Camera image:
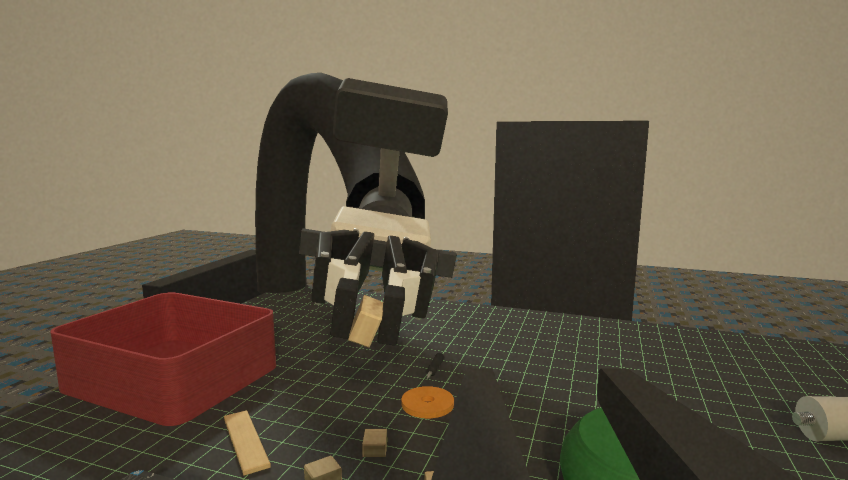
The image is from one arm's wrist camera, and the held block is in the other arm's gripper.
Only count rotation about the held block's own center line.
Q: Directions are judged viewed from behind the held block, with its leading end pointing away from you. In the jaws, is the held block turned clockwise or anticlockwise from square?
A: anticlockwise
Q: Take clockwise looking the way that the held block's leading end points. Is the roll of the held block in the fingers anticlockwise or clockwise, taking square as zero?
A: anticlockwise
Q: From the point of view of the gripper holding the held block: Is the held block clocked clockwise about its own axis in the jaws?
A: no
